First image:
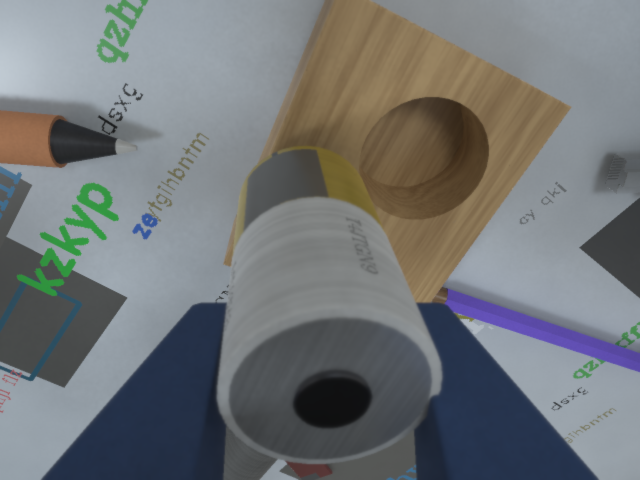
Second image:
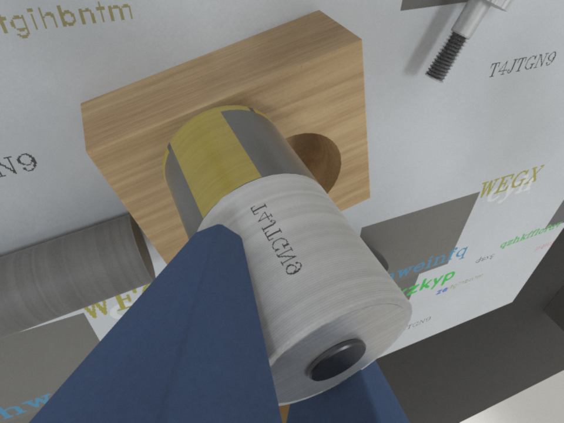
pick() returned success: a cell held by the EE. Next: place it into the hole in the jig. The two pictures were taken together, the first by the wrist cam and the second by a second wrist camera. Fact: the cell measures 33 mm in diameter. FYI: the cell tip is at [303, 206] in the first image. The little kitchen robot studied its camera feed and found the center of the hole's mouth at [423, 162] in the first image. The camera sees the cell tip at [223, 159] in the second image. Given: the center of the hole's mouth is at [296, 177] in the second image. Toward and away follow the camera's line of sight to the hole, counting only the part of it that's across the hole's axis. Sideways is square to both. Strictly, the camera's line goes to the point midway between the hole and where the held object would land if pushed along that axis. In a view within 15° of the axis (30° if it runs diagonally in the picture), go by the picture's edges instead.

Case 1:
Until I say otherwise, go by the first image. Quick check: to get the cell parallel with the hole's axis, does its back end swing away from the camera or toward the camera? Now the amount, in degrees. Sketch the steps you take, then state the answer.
If it were straight, the cell would be seen about 27° from end-on
It's seen about 27° from end-on
Its back end leans 27 - 27 = 0°
Final answer: 0°
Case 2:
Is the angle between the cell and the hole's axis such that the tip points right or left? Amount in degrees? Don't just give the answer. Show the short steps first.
Tip at [303, 206]
50 mm back along its center line: [324, 343]
If it were straight, that would be at [305, 344]
The difference has a component of 17.0 px right
At about 5.94 px/mm, that's 17.0 / 5.94 = 2.9 mm
Its back end leans asin(2.9 / 50) = 3° that way, so its tip points left
Final answer: left, 3°
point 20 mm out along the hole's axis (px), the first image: [443, 195]
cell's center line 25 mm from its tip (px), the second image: [258, 221]
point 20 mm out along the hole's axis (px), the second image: [322, 215]
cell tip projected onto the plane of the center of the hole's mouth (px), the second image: [215, 142]
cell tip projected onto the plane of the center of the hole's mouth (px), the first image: [303, 192]
